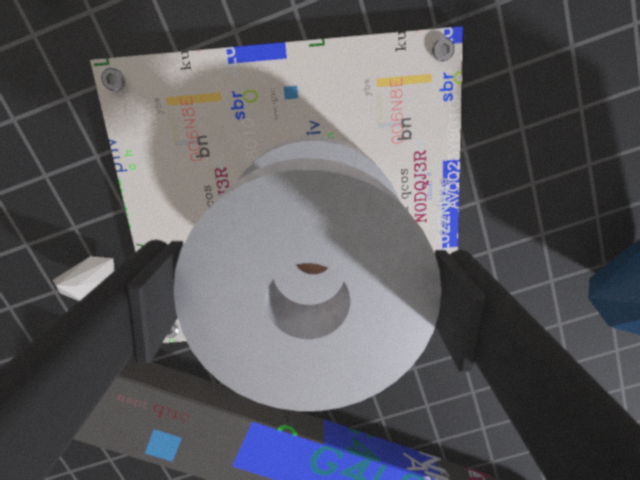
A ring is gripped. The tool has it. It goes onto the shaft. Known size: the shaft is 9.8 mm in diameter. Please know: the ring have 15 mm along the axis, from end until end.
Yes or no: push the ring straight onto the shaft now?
Yes. It's lined up and straight, so push it straight on.
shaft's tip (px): [313, 255]
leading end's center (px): [309, 272]
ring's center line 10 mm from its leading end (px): [308, 291]
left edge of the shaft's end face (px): [293, 255]
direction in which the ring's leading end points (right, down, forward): [-0.01, -0.32, 0.95]
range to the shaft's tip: 10.1 cm
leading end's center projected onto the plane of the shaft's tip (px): [309, 259]
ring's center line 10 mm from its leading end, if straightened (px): [308, 291]
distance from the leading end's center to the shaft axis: 1.3 mm
